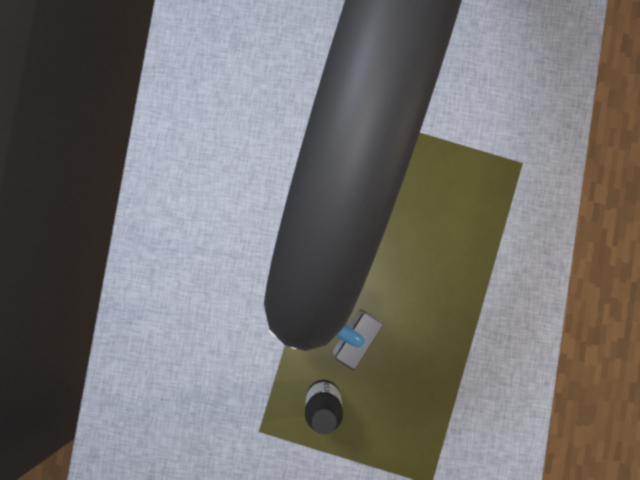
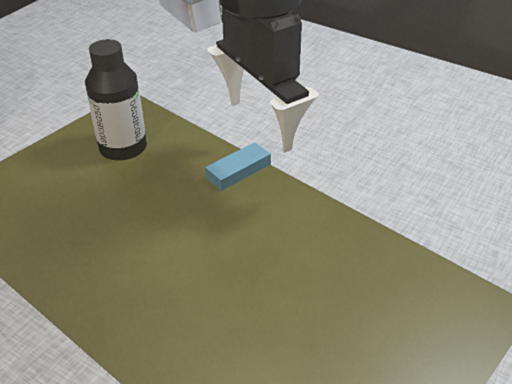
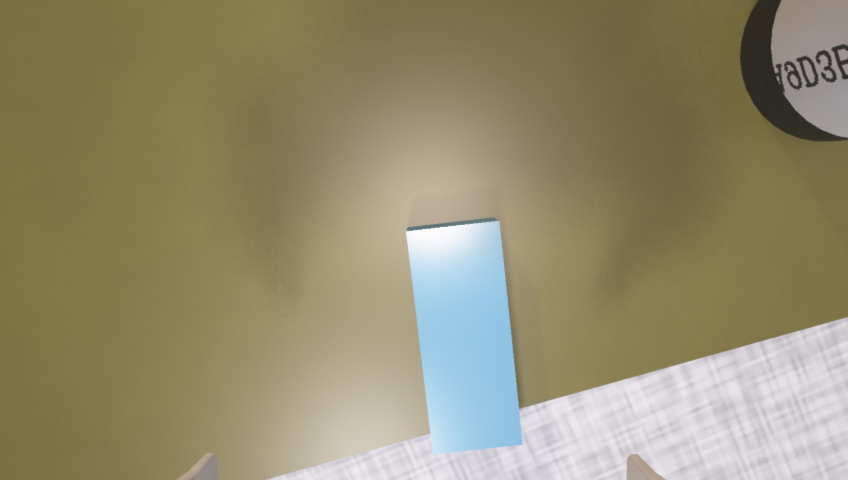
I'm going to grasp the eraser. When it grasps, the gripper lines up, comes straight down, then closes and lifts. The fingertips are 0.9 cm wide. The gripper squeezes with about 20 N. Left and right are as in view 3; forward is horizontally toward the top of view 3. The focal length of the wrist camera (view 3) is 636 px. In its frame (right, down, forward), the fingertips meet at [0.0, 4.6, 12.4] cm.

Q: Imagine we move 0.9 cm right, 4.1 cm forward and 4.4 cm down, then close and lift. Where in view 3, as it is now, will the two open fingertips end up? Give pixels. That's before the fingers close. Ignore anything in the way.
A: [302, 238] and [612, 239]

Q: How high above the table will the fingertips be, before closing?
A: 0.6 cm

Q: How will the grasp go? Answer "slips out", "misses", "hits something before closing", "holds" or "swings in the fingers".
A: holds
